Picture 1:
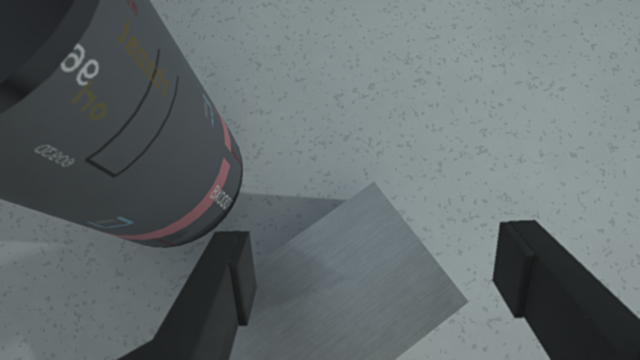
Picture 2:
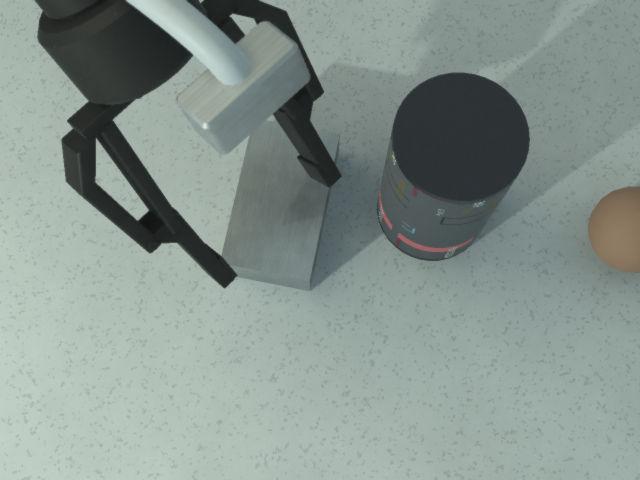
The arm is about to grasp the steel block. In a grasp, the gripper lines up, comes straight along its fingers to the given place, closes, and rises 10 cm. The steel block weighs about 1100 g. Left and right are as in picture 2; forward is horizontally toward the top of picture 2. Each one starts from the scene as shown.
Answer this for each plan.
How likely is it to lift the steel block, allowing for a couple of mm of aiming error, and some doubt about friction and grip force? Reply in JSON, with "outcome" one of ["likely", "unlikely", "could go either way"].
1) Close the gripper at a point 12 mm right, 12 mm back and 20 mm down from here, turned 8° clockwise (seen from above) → {"outcome": "unlikely"}
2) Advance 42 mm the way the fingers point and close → {"outcome": "unlikely"}
